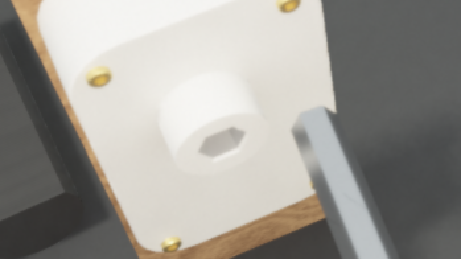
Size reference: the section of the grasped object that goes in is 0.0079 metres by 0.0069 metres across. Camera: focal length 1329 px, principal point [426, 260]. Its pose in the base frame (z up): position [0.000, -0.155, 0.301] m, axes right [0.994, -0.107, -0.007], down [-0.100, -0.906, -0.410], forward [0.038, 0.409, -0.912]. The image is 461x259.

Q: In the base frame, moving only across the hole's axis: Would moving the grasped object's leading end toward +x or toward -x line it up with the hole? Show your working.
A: Move to the right ≈ -14.7 mm, along [0.94, 0.33, 0.12]
Move away from the viewer ≈ 4.5 mm, along [0.11, 0.04, -0.99]
x: -14.7 × 0.94 + 4.5 × 0.11 = -13.3 mm
Final answer: -x

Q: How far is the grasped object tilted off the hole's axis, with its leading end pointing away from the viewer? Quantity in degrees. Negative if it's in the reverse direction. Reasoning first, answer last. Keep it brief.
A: If it were straight, the grasped object would be seen about 61° from end-on
It's seen about 55° from end-on
Its rear end leans 61 - 55 = 6° toward the viewer, so its leading end points away from the viewer
Final answer: 6

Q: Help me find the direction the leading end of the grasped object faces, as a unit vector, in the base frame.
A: [-0.26, 0.96, -0.09]

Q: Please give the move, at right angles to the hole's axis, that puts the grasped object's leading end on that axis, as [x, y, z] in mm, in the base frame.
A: [-13.3, -4.7, -6.2]

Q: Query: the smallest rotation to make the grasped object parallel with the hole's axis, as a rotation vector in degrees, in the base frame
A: [5, 2, 4]

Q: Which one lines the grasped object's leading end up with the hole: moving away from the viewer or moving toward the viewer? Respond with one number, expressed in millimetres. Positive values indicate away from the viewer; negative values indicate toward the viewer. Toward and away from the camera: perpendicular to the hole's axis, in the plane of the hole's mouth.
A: 4.5

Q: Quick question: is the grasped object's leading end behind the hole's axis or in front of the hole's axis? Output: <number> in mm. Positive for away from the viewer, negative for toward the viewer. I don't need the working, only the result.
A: -4.5

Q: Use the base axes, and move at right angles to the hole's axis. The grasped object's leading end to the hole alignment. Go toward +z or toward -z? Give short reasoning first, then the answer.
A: Move to the right ≈ -14.7 mm, along [0.94, 0.33, 0.12]
Move away from the viewer ≈ 4.5 mm, along [0.11, 0.04, -0.99]
z: -14.7 × 0.12 + 4.5 × -0.99 = -6.2 mm
Final answer: -z

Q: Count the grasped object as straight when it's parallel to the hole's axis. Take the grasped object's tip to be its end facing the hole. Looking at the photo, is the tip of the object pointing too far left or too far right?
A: It's pointing too far right.

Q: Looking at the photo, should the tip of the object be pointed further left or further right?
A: It should be pointed further left.
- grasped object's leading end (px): [313, 119]
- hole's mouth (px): [223, 144]
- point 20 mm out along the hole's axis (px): [270, 244]
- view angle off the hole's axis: 60°
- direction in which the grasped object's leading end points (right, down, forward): [-0.36, -0.81, 0.46]
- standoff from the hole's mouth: 5.7 mm
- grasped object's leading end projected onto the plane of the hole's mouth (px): [298, 92]
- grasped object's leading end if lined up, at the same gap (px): [236, 172]
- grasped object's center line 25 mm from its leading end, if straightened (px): [378, 248]
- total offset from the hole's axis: 15.4 mm
